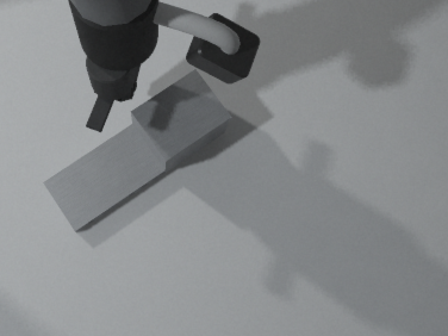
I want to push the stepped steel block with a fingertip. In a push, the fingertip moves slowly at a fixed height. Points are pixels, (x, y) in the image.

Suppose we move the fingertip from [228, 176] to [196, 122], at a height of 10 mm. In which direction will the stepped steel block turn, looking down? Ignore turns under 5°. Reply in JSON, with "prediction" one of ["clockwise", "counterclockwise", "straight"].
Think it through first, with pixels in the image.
In the image, it goes mostly up.
The center of mass is at [159, 137].
The push's line passes right of the center of mass.
Pushing up, right of the center of mass, turns it counterclockwise.
Answer: {"prediction": "counterclockwise"}
